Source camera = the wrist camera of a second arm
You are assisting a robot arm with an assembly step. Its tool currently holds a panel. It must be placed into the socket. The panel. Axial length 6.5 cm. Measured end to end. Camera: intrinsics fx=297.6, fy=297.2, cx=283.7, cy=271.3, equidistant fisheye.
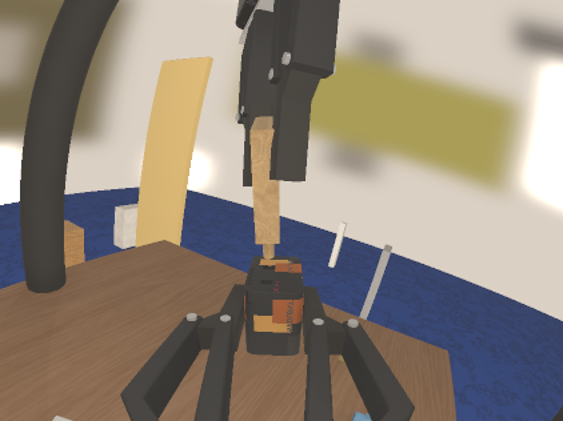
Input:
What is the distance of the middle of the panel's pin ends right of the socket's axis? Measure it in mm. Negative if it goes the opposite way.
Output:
0
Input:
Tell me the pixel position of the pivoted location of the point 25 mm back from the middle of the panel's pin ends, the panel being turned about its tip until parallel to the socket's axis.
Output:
(270, 199)
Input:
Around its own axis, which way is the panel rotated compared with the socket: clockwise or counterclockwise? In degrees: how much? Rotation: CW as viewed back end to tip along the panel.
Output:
2 deg counterclockwise
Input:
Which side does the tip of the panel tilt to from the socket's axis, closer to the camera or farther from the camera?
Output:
Farther
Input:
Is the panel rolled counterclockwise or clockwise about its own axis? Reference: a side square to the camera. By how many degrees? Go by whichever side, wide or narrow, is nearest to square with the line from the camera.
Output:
2 deg clockwise
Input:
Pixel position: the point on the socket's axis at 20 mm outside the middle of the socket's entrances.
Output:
(268, 237)
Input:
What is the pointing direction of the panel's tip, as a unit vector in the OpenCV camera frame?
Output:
[0.00, 0.78, 0.63]
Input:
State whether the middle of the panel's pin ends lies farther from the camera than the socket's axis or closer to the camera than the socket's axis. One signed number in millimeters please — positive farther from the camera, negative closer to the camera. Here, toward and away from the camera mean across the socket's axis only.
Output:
6
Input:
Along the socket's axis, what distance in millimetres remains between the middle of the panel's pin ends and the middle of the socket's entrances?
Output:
14 mm
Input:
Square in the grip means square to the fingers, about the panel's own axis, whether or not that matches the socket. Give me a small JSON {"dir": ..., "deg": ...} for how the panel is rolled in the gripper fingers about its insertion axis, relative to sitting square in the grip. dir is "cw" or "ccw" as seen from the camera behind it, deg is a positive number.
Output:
{"dir": "cw", "deg": 21}
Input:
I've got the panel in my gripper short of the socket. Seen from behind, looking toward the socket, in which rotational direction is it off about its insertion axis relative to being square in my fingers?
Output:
Clockwise
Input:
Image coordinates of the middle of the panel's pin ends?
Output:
(269, 246)
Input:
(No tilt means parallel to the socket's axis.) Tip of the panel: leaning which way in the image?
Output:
Right
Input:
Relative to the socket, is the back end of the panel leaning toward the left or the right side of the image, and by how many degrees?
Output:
Toward the left side, 2 degrees
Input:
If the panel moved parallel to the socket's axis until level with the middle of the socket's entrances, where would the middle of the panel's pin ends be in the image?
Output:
(268, 270)
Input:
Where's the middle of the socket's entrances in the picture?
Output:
(267, 274)
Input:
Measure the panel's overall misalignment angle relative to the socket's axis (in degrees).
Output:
16
